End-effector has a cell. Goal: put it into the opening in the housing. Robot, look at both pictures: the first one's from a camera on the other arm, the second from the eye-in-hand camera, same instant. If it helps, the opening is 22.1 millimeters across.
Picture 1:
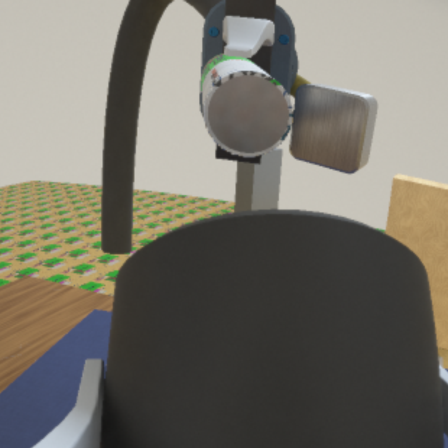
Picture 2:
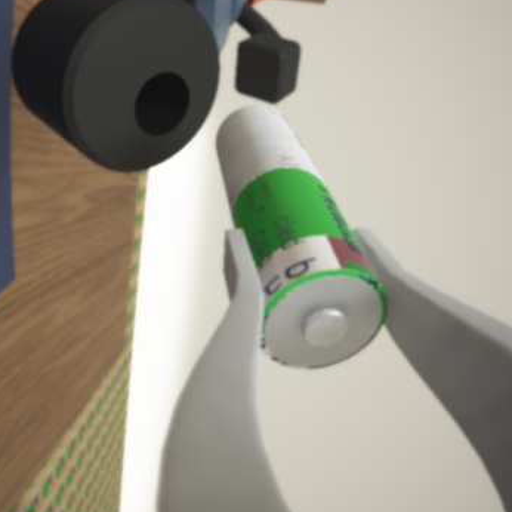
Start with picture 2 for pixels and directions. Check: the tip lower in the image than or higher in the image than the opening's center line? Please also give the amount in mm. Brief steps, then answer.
Tip at (253, 141), opening at (163, 104)
Gap along the axis ≈ 42.5 mm
Pushed straight in, it lands at (163, 97)
Its miss has a component of 6.8 px up in the image
Scale that way ≈ 3.03 px/mm
Offset = 6.8 / 3.03 = 2.2 mm
So: higher, 2.2 mm
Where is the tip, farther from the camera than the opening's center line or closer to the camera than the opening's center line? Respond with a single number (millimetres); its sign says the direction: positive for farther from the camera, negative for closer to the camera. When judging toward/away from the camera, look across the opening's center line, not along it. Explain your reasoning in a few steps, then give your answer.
Picture 2: tip at (253, 141), opening at (163, 104)
Picture 1: tip at (248, 114), opening at (243, 278)
Let g be the gap along the axis, d the offset away from picture 2's camera, and s the offset downward in picture 2
s ≈ -2.2 mm
In picture 2 it looks 26.1 mm out along the axis: 0.63 g + 0.78 d + 0.01 s = 26.1
In picture 1 it looks 38.2 mm out along the axis: 0.9 g + 0.4 d - 0.17 s = 38.2
Solving: g = 42.3 mm, d = -0.7 mm
So: -0.7
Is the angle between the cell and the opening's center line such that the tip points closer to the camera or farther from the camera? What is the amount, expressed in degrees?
farther, 31°
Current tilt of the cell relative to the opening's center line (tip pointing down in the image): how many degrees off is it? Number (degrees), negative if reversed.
-16
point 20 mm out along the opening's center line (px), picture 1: (241, 191)
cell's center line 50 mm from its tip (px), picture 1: (233, 87)
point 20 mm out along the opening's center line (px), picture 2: (200, 123)
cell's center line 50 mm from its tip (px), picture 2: (296, 249)
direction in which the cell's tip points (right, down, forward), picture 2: [-0.01, -0.53, 0.85]
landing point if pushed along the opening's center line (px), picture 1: (256, 278)
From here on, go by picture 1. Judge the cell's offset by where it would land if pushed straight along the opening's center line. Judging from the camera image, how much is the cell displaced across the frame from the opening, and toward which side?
2.5 mm toward the right
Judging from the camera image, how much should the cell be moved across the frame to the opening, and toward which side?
2.5 mm toward the left
